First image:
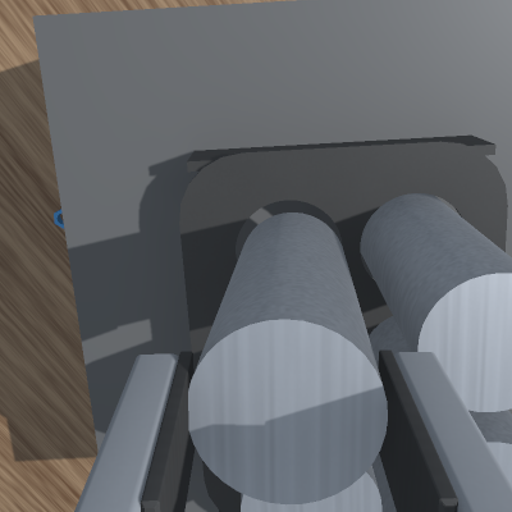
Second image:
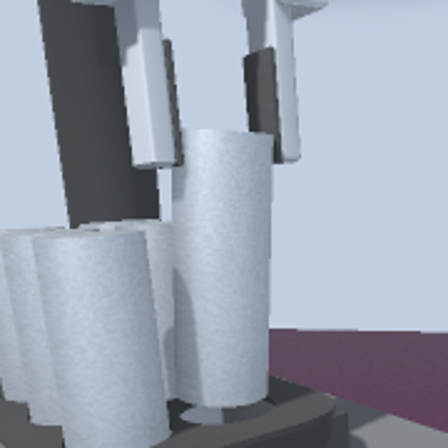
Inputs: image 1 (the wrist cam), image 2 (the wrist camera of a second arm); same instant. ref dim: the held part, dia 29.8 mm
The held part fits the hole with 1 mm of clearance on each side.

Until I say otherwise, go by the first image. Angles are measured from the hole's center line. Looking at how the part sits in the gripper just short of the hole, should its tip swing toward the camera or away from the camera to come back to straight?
Its tip should swing 5° toward the camera.

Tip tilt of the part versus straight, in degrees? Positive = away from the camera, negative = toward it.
+5°

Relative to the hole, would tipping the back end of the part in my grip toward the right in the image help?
Yes

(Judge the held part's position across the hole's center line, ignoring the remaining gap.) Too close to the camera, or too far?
Too far.

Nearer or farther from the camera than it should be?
farther
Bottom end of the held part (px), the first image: (292, 263)
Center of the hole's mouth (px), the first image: (289, 252)
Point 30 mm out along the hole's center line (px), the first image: (295, 293)
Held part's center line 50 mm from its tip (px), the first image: (289, 333)
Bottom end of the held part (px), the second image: (221, 391)
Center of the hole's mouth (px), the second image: (227, 407)
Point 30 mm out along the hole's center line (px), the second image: (218, 317)
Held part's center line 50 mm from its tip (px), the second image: (222, 236)
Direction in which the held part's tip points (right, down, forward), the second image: [-0.05, 0.96, 0.28]
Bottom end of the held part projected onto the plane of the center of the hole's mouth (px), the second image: (223, 407)
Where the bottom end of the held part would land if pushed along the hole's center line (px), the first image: (291, 257)

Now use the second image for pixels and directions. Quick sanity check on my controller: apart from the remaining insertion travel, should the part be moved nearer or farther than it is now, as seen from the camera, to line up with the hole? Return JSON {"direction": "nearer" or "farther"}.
{"direction": "nearer"}

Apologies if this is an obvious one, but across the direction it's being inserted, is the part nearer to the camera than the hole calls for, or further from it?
further
